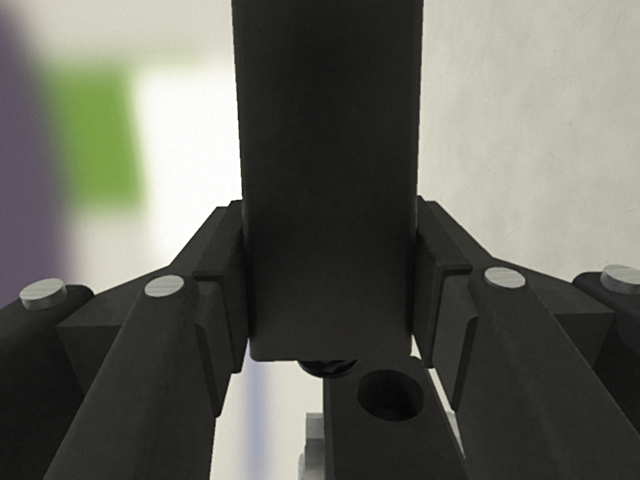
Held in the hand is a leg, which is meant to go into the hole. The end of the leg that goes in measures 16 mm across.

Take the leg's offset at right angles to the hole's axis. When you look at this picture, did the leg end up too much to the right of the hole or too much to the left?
left
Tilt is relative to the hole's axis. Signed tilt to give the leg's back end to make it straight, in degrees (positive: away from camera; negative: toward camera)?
+5°
